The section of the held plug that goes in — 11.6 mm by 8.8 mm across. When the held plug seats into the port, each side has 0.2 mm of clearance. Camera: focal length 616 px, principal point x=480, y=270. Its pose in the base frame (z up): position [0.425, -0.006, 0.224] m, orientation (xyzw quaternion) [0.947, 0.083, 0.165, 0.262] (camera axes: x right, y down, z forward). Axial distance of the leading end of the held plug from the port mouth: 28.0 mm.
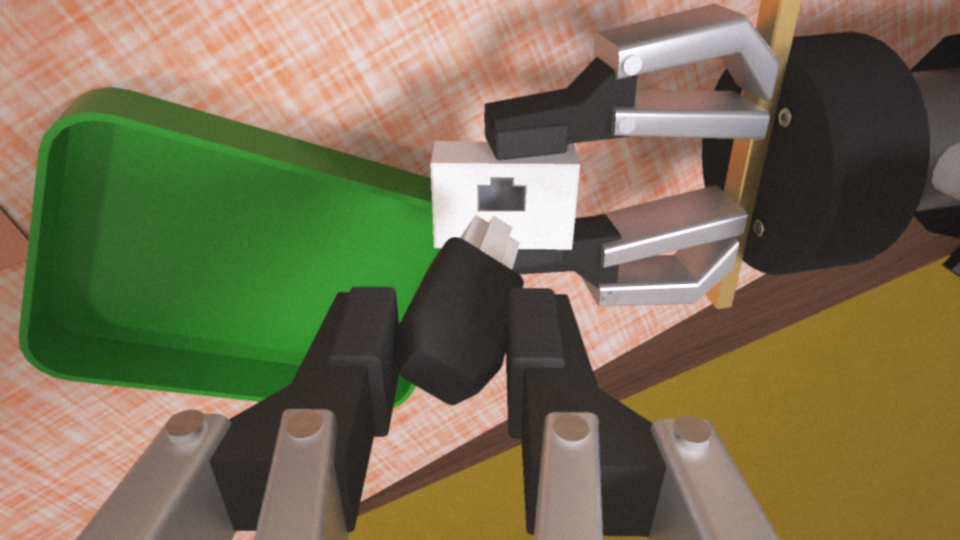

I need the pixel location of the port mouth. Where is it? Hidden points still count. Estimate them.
x=501, y=198

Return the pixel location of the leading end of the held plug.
x=490, y=238

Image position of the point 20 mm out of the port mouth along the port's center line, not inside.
x=503, y=236

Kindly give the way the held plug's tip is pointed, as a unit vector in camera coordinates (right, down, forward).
[0.21, -0.54, 0.82]

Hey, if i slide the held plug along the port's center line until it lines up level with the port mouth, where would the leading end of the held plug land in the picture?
x=490, y=183

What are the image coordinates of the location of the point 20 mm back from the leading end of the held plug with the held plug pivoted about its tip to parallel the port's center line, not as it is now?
x=490, y=290

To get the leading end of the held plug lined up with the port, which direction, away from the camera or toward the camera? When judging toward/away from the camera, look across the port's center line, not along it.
Away

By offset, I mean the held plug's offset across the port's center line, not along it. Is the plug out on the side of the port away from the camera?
No

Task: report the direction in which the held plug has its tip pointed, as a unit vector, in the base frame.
[0.45, 0.12, -0.89]

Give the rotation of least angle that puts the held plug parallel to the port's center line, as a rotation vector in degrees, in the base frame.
[-3, 11, 0]

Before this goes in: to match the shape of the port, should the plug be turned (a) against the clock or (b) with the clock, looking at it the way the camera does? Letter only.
a

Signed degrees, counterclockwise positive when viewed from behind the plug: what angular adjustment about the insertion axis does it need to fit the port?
+31

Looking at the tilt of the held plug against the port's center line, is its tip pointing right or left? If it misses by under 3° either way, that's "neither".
Right

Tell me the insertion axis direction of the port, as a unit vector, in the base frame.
[0.27, 0.07, -0.96]

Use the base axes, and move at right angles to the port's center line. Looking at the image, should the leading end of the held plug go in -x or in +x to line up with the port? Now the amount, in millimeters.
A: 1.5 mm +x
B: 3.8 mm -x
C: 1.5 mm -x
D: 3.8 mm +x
D

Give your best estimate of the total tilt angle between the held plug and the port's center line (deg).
11
